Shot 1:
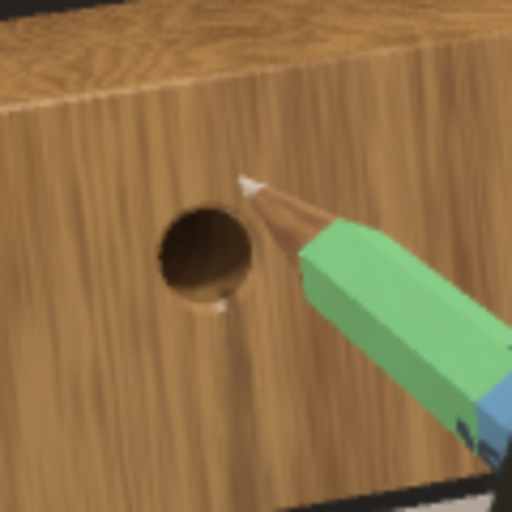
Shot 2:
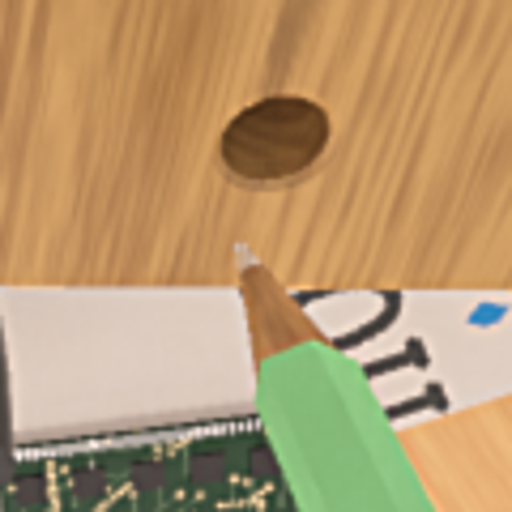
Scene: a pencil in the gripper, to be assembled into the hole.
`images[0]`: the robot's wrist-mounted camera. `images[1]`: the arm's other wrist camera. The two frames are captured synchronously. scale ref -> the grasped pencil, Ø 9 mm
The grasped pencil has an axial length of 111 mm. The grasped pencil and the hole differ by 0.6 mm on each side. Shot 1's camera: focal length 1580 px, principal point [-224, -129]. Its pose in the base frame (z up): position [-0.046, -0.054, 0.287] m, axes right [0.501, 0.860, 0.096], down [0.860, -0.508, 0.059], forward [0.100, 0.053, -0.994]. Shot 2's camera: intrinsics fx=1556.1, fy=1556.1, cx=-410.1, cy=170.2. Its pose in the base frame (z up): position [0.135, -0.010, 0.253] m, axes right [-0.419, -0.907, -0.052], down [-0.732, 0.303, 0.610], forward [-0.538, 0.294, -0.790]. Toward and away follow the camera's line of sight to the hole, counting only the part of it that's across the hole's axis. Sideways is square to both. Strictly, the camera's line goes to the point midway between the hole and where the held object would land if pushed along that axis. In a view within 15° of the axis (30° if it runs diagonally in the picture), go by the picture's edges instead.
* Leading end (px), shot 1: [241, 181]
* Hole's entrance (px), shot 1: [208, 258]
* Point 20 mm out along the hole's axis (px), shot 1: [288, 324]
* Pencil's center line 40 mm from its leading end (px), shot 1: [465, 366]
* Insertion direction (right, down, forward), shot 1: [-0.10, -0.06, 0.99]
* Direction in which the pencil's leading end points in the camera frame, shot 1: [-0.14, -0.16, 0.98]
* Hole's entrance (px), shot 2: [277, 144]
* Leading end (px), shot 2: [239, 245]
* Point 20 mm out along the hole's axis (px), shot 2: [346, 282]
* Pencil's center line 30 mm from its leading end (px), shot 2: [338, 452]
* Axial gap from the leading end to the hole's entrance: 4 mm
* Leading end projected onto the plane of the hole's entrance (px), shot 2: [227, 216]
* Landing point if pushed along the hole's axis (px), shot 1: [225, 170]

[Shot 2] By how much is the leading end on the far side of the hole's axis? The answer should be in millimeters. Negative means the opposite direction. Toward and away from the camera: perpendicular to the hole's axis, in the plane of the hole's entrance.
6

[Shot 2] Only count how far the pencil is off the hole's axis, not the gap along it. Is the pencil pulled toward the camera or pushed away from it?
pushed

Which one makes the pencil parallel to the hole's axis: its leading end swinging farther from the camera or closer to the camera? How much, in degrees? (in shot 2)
Closer, 6 degrees

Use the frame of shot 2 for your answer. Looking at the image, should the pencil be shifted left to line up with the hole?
No
